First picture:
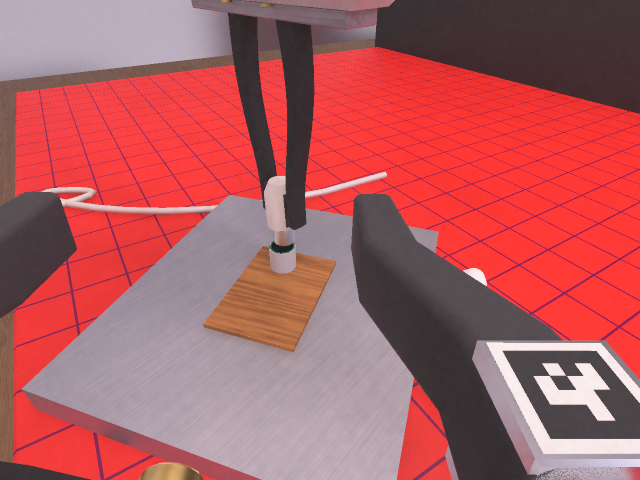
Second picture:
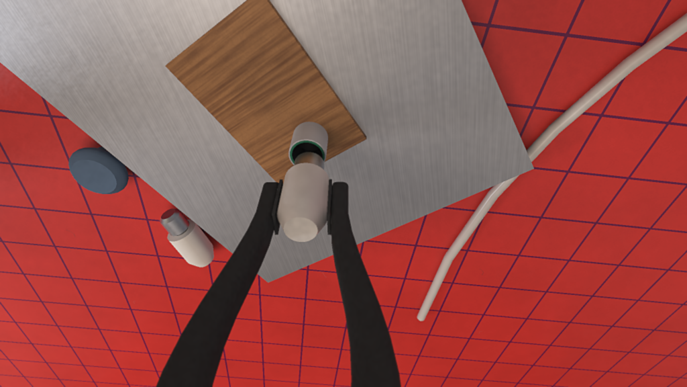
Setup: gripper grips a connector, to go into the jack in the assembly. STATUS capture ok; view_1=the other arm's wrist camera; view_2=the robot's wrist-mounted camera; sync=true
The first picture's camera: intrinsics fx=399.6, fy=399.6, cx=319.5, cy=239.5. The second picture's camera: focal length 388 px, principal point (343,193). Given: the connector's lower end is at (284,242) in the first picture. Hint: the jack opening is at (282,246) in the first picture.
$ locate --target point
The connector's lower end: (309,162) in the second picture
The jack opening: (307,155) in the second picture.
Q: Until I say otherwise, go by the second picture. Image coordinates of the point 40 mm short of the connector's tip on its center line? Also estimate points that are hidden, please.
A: (301,225)
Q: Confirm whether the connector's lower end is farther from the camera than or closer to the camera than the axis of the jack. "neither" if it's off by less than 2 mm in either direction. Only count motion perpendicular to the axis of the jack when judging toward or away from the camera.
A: farther
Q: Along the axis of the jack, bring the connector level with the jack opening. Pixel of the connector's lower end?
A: (310,160)
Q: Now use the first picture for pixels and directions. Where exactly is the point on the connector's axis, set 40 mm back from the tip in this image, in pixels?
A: (279,183)
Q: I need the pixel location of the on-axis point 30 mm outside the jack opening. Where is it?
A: (279,203)
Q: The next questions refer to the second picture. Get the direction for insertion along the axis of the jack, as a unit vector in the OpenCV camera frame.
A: [0.03, -0.63, 0.77]
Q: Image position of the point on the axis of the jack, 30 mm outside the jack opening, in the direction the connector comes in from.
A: (299,200)
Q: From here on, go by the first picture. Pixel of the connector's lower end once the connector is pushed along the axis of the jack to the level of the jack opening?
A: (284,243)
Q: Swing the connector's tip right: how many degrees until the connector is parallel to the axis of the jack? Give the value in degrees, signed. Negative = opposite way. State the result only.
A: -1
